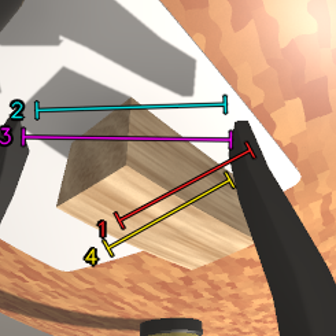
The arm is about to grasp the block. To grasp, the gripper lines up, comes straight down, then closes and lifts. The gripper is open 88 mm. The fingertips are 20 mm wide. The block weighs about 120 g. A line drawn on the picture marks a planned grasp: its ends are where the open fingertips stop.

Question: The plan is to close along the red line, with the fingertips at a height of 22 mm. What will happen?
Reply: It's held firmly, and lifts cleanly.
